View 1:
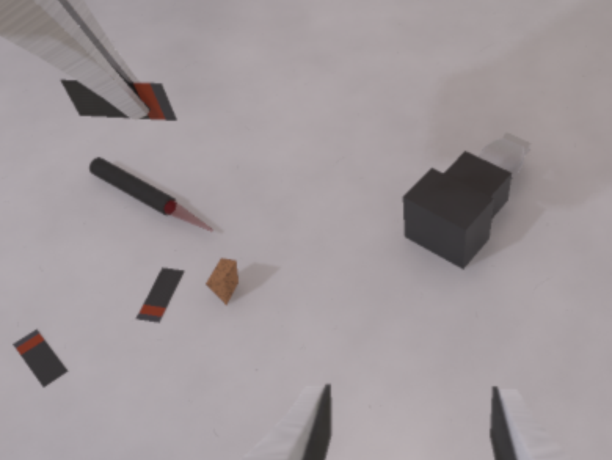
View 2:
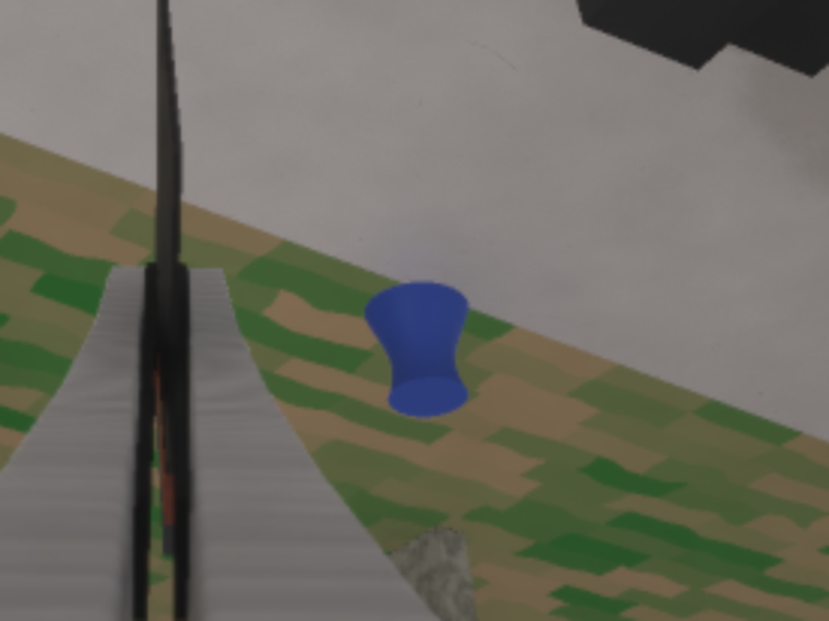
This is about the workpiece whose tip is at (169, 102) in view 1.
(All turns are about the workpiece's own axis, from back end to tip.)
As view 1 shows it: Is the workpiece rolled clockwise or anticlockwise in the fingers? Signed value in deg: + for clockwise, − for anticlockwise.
4

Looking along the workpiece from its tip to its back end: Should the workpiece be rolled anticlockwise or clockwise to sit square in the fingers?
Anticlockwise

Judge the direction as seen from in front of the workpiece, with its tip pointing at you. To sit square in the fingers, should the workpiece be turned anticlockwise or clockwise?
Anticlockwise

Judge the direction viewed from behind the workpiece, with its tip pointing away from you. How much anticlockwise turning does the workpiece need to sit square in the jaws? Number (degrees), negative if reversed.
-4
